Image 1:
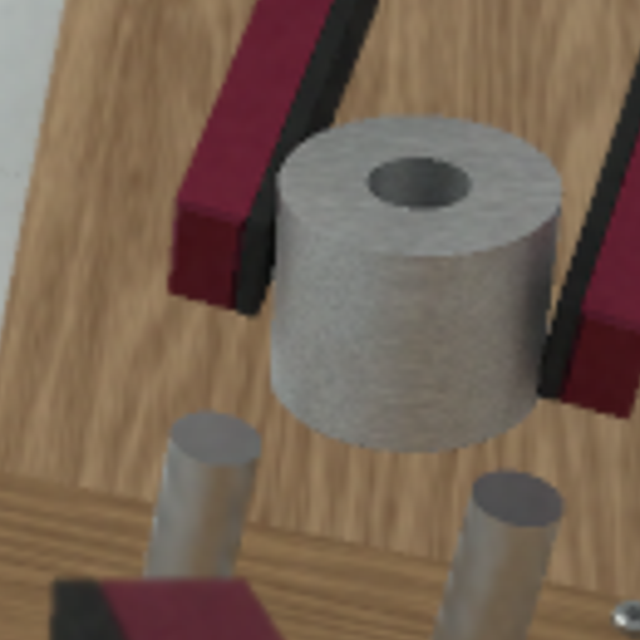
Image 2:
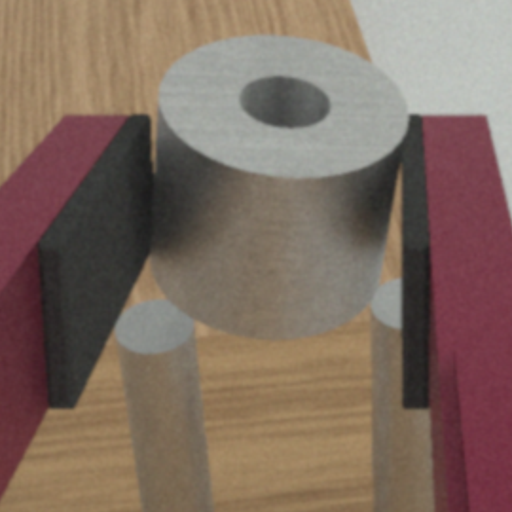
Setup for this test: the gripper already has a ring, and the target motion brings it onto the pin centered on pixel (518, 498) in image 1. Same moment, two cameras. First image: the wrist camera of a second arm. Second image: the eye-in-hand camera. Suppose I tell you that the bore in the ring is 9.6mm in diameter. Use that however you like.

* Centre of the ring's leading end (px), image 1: (404,378)
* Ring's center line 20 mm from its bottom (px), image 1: (418,200)
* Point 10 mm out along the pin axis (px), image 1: (541,416)
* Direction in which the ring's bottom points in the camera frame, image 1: [0.06, 0.79, 0.61]
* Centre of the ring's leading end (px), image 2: (266,261)
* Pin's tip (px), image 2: (154,326)
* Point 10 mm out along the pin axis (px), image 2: (146,261)
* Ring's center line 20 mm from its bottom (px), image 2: (283,116)
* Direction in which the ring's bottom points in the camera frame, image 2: [-0.14, 0.81, 0.57]
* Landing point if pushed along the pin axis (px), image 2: (270,326)
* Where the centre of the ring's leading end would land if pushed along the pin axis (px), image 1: (384,461)
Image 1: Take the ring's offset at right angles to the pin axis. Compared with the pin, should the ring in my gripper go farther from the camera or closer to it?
It should go closer to the camera.
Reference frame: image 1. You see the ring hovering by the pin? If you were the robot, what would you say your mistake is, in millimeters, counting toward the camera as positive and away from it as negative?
-0.8 mm
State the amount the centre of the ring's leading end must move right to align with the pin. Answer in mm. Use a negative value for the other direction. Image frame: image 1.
13.5
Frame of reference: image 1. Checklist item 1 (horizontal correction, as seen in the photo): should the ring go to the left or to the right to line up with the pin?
Right
